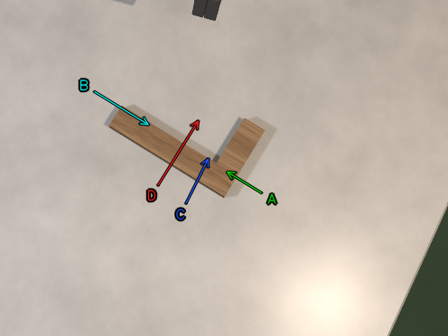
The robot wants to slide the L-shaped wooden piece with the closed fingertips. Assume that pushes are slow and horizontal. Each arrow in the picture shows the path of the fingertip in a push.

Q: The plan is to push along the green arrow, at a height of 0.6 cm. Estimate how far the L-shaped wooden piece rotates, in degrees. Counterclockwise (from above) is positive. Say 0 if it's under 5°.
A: 0
